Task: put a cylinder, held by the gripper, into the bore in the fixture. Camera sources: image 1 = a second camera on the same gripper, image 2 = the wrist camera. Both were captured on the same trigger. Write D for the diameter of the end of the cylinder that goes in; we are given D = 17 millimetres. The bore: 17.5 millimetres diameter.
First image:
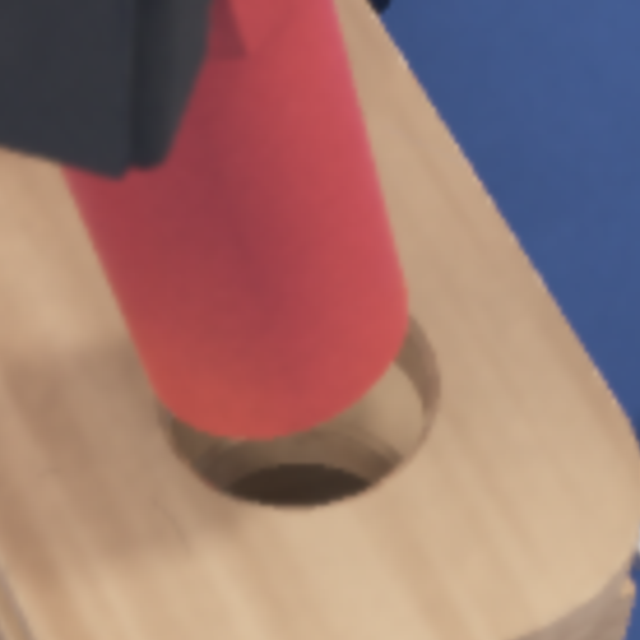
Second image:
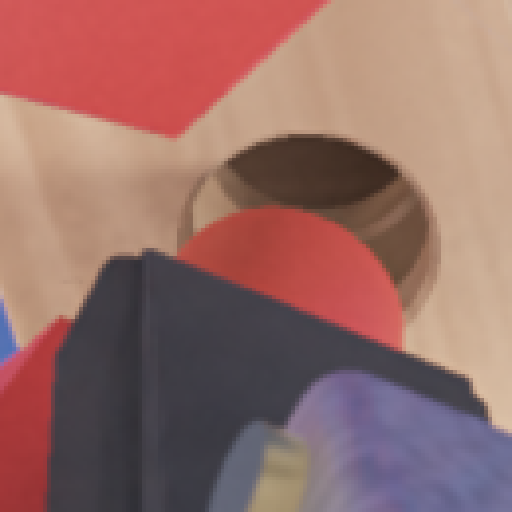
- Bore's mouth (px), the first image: (296, 387)
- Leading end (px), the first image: (273, 325)
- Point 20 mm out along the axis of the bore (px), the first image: (294, 192)
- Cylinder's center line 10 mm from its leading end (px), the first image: (237, 218)
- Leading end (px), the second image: (281, 324)
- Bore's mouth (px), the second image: (308, 248)
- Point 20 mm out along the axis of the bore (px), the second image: (299, 396)
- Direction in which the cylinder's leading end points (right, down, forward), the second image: [0.28, -0.26, 0.92]
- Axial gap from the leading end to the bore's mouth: 8.9 mm
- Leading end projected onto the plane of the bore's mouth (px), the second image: (286, 261)
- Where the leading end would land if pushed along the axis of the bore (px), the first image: (276, 406)
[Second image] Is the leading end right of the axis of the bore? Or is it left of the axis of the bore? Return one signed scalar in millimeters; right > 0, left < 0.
-1.5
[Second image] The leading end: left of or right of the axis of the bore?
Left
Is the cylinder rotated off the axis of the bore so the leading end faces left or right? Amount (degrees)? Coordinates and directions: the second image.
10.8° right
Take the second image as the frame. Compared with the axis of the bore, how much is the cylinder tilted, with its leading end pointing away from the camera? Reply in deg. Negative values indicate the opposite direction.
5.3
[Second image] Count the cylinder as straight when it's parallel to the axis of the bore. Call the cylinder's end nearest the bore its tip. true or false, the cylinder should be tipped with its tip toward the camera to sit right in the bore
true
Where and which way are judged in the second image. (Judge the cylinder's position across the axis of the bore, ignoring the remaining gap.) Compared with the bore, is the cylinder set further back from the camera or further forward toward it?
Further back
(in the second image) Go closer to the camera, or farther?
Closer.
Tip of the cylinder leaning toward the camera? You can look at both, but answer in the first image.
Yes
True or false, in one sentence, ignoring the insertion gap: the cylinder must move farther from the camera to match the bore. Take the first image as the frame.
True, it must move farther from the camera.
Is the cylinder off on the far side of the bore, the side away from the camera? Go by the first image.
No
